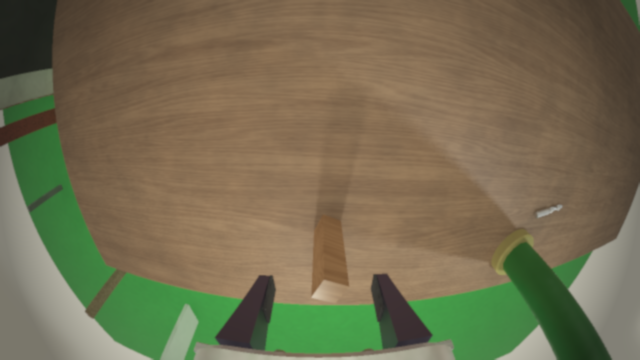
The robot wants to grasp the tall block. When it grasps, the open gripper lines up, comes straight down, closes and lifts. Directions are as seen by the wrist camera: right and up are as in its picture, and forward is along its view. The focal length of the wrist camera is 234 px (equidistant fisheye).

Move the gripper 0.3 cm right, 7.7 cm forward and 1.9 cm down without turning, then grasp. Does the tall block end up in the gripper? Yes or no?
Yes
